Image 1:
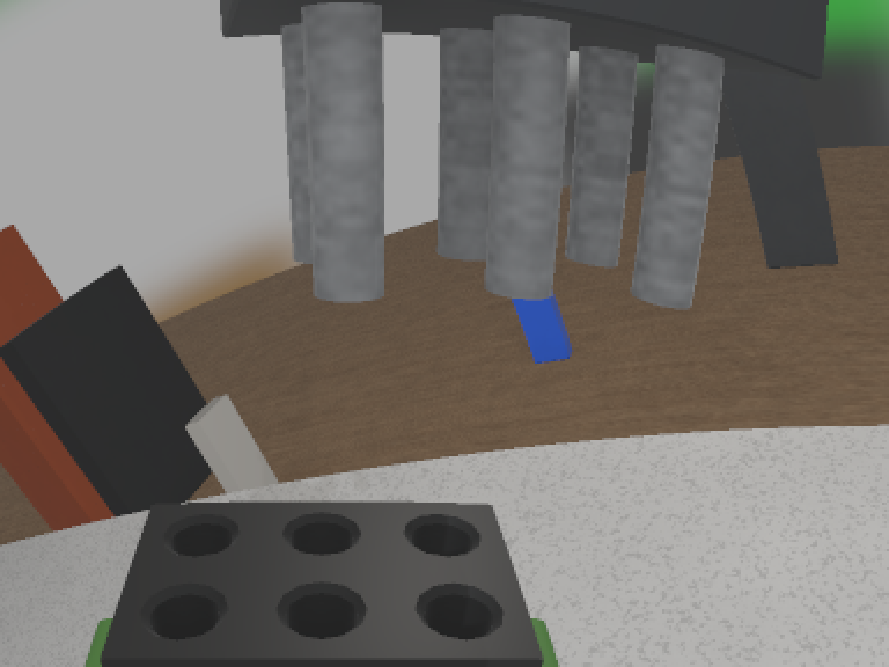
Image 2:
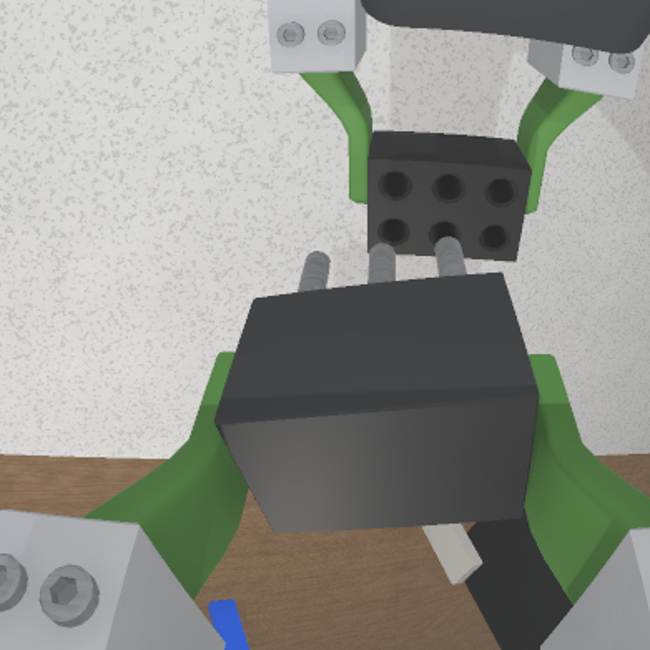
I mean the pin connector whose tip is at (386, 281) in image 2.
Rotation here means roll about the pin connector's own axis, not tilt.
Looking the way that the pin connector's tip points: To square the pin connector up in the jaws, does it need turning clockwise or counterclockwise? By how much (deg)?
7° clockwise
